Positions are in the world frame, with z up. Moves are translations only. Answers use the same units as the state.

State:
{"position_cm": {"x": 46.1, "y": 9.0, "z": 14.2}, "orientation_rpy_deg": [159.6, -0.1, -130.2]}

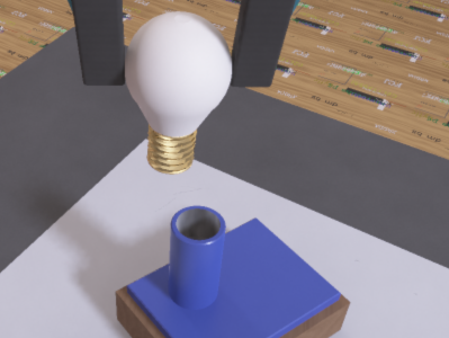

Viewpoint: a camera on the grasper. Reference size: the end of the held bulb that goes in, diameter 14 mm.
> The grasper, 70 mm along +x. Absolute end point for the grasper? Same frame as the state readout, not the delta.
{"x": 53.1, "y": 9.0, "z": 14.2}

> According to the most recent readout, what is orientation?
[159.6, -0.1, -130.2]
